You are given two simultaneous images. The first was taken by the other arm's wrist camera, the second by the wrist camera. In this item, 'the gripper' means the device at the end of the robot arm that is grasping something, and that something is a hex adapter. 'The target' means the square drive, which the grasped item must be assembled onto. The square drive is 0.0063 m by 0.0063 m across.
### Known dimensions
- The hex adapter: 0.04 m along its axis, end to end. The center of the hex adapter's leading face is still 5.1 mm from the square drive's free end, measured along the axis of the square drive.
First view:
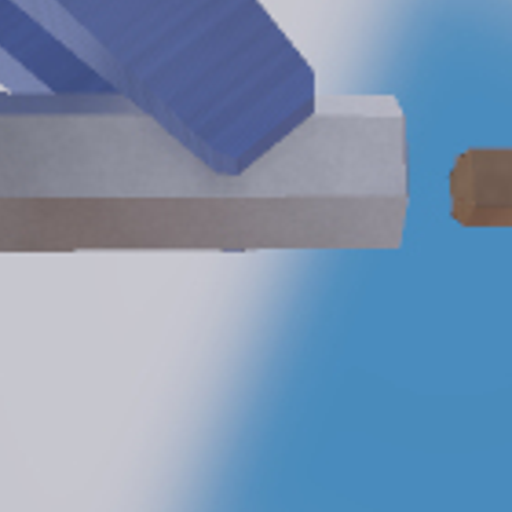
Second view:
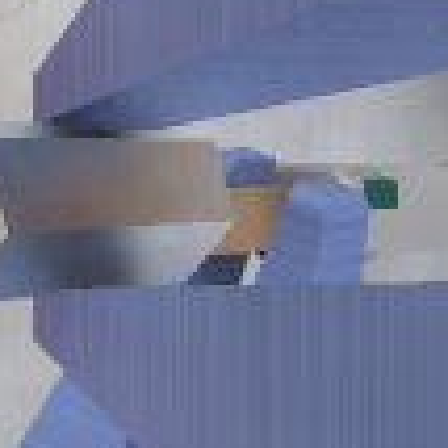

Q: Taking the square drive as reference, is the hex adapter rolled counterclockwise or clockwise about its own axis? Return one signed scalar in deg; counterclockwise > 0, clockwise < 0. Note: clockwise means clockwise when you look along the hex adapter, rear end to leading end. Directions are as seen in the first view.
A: 22

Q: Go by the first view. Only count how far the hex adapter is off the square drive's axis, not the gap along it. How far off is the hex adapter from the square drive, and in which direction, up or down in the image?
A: 2 mm up

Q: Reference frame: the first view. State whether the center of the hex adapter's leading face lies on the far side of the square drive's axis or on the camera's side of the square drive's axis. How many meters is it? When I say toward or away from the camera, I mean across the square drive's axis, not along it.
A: far side, 0.003 m

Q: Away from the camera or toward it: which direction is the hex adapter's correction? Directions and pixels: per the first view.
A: Toward the camera.
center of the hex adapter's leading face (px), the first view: (398, 171)
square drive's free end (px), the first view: (453, 187)
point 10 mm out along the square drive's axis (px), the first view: (352, 186)
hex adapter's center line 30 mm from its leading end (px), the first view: (91, 171)
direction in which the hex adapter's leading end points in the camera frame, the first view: [0.98, -0.01, 0.17]
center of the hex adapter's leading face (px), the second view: (164, 202)
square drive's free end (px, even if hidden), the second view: (163, 224)
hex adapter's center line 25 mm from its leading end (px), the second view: (25, 208)
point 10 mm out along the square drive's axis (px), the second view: (114, 227)
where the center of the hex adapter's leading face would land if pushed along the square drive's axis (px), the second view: (189, 201)
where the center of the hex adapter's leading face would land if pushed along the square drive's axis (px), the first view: (448, 171)
